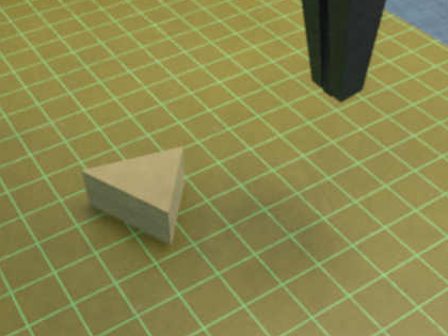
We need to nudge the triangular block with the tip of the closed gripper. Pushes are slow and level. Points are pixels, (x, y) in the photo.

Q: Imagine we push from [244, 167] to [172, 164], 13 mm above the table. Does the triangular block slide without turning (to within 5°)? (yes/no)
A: no
